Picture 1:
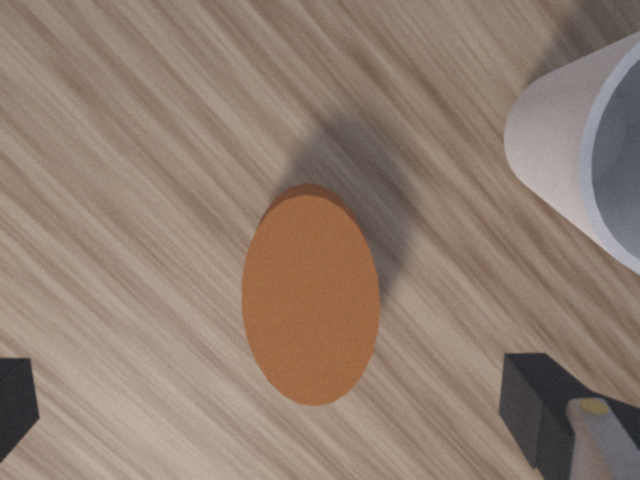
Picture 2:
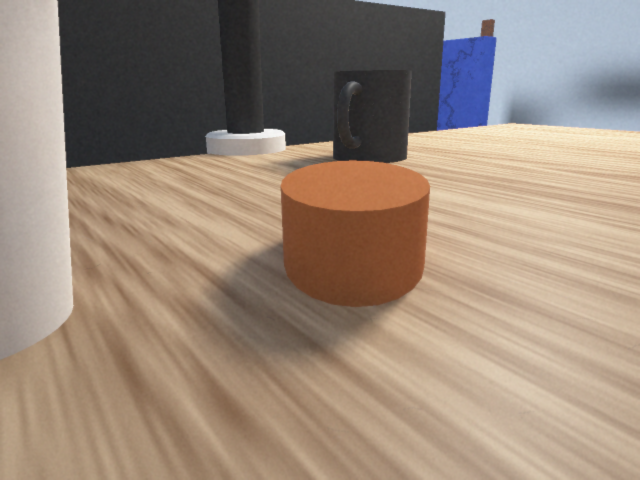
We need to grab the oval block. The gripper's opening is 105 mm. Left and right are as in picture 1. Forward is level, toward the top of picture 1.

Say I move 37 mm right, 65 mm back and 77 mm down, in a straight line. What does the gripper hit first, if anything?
Nothing
